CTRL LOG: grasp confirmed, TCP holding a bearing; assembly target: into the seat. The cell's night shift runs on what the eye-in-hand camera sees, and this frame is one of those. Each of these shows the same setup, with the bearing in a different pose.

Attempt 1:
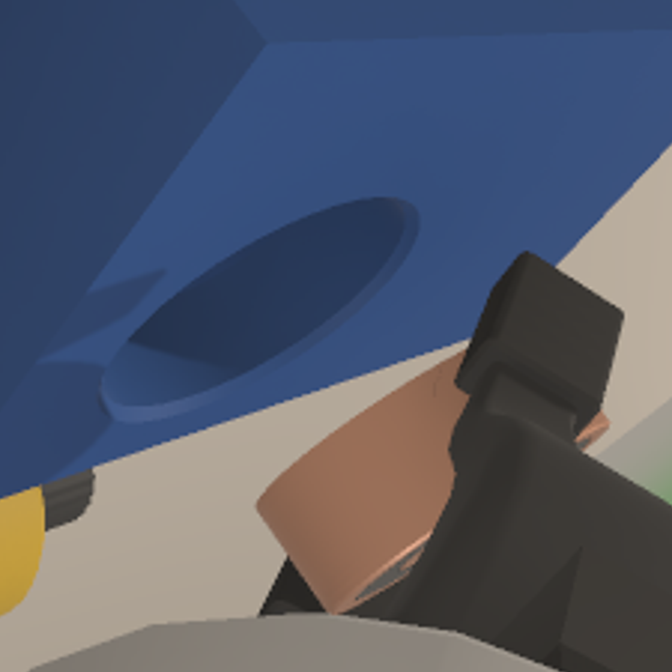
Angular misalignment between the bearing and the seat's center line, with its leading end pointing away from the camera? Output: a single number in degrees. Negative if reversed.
-5
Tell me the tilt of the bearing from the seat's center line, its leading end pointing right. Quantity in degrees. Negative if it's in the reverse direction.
2
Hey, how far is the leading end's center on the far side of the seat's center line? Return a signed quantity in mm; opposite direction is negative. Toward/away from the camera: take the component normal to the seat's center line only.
1.4
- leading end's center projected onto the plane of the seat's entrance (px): x=309, y=290
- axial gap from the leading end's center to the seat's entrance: 16.0 mm

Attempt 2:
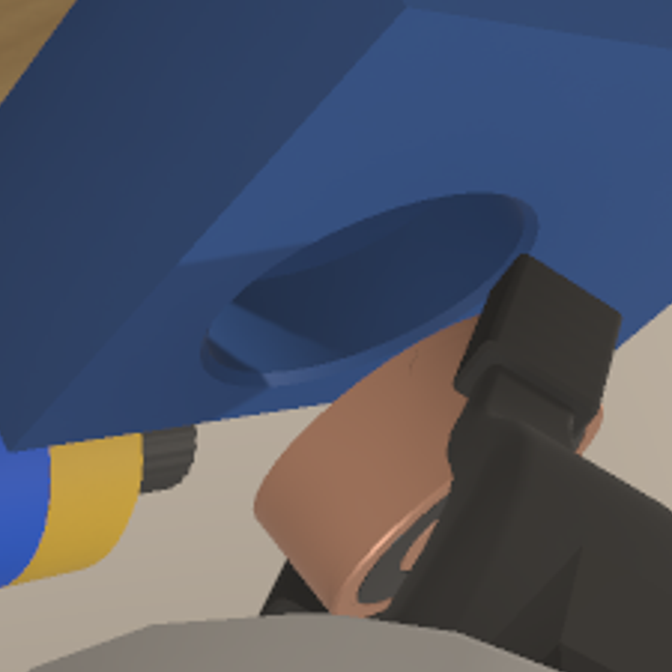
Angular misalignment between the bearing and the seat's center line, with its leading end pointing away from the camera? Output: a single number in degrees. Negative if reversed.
0
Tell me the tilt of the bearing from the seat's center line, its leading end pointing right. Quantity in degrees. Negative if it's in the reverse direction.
-11
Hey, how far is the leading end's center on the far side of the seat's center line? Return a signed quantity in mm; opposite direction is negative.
4.3
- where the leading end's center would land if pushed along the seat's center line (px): x=351, y=324
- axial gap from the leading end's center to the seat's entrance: 11.1 mm

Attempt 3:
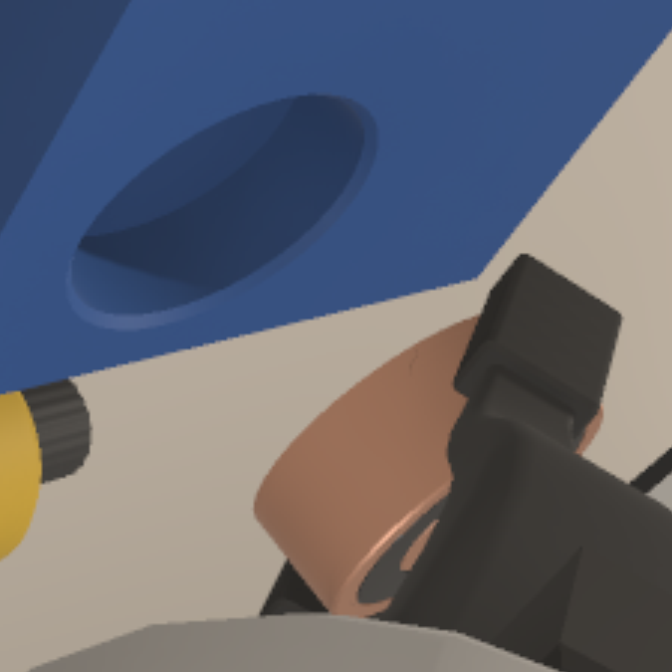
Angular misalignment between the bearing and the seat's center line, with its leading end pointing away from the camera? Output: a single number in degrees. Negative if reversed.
0
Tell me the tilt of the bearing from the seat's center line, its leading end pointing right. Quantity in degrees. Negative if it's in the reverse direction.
0
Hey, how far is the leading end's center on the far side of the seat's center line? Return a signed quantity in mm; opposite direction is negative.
0.0
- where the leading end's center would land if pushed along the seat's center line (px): x=233, y=215
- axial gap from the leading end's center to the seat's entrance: 27.7 mm

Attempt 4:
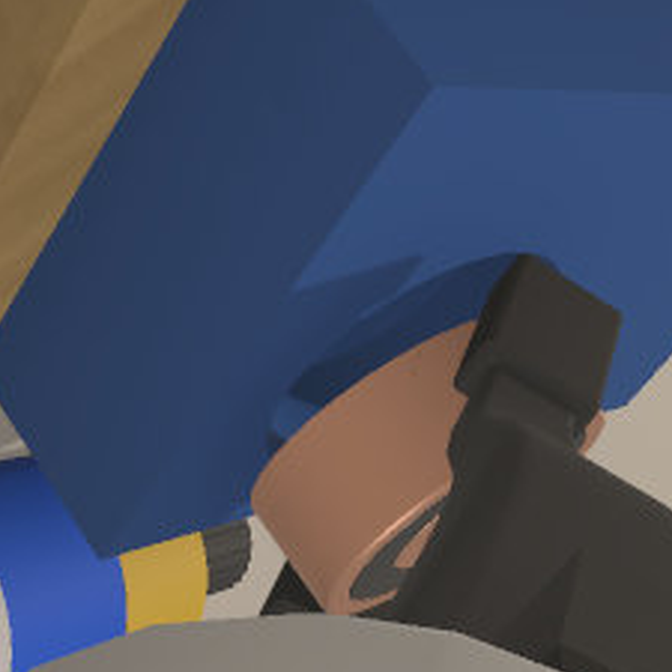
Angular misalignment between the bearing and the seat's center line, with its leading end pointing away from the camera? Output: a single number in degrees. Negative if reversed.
-4
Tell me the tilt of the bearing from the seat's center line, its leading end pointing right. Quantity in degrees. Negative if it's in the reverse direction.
0
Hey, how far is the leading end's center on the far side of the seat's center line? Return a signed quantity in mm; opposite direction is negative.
-5.3
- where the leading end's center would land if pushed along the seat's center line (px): x=370, y=373
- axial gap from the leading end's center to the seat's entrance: 5.4 mm

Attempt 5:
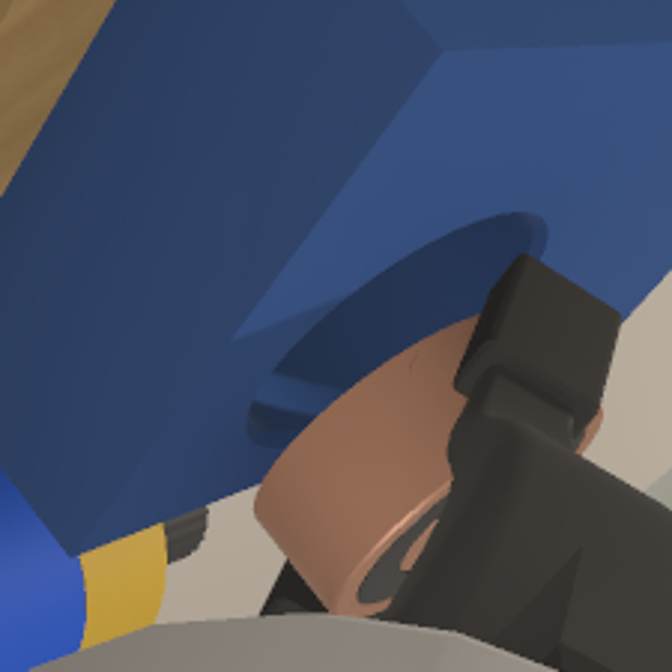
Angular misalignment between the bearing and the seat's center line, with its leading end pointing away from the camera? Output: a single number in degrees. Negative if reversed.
2
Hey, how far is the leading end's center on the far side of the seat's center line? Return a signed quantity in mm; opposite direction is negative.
4.3
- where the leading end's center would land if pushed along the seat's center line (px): x=366, y=377
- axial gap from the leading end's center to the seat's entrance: 5.4 mm

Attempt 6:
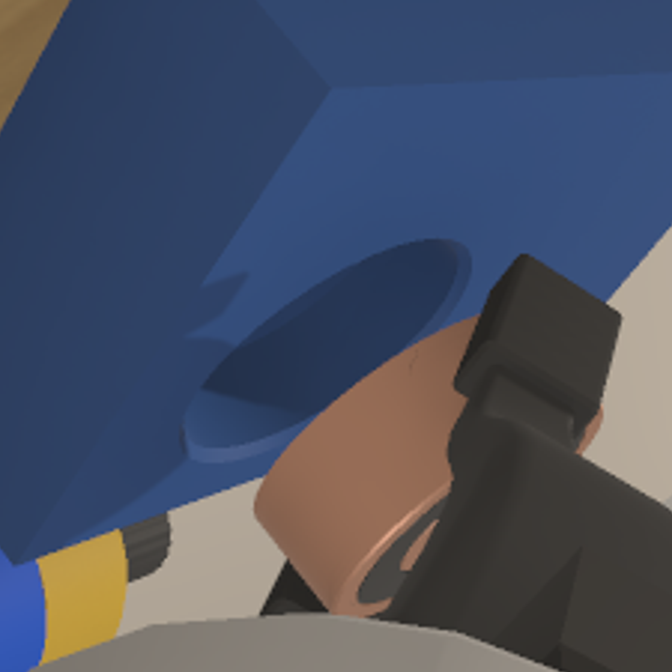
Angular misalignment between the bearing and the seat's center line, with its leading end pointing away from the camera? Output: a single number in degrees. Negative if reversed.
0
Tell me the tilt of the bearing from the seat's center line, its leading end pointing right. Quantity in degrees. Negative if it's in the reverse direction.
0
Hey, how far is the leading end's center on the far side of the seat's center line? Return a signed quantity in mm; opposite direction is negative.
-5.5
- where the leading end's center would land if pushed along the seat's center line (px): x=328, y=332
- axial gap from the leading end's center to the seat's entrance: 11.6 mm
